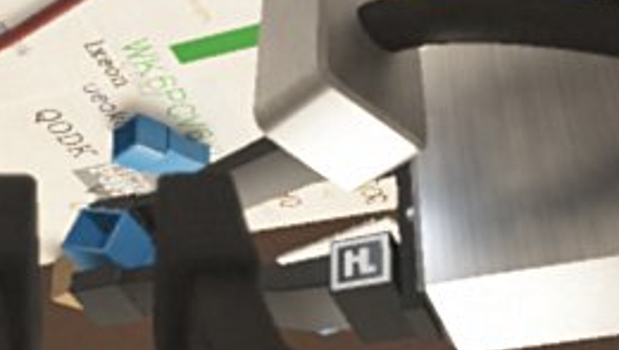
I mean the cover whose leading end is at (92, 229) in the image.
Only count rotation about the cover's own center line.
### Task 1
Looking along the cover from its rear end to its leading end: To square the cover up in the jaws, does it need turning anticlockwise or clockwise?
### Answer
clockwise

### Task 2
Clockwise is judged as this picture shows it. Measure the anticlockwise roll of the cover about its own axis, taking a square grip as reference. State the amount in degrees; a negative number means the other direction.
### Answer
-20
